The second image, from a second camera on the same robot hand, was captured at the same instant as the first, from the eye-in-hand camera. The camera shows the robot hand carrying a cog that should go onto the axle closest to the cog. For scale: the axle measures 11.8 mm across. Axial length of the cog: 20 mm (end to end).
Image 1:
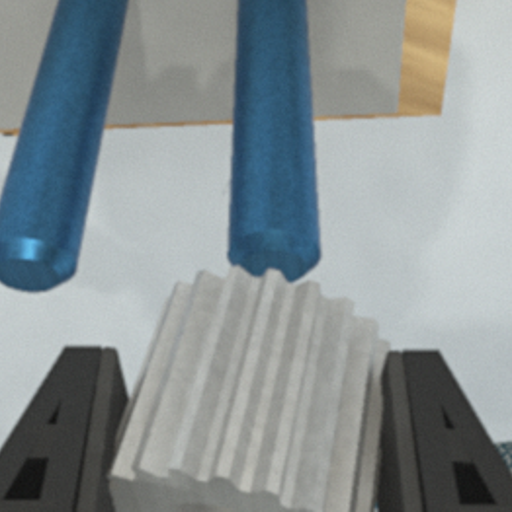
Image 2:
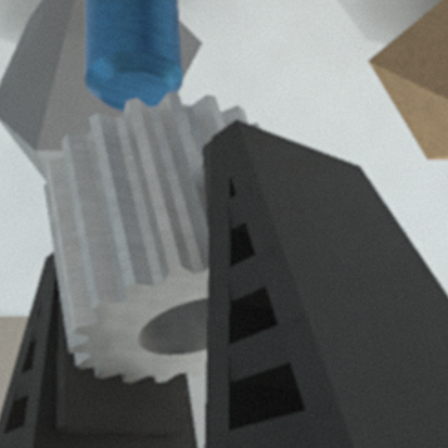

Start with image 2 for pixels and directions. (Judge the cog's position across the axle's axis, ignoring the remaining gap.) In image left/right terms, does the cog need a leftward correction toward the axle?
Yes
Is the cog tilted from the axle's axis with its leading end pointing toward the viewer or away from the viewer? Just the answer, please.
away
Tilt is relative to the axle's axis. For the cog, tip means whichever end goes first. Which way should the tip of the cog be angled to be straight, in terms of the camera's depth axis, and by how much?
Toward the camera, 9°
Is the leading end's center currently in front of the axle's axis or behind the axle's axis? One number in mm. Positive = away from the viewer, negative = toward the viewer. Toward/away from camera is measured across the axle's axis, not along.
1.5
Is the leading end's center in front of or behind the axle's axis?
behind
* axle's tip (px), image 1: [274, 268]
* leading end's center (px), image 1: [275, 336]
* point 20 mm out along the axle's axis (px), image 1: [275, 438]
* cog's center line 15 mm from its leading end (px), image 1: [242, 475]
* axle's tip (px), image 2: [134, 92]
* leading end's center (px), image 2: [157, 172]
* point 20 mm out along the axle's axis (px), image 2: [139, 247]
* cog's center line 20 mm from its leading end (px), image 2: [197, 325]
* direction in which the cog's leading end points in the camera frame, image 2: [-0.24, -0.81, 0.54]
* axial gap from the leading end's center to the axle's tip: 10.1 mm
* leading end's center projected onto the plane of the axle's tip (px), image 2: [153, 99]
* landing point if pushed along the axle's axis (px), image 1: [274, 256]
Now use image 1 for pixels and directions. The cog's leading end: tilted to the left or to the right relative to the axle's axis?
right
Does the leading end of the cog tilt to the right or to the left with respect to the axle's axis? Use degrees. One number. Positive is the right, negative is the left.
13
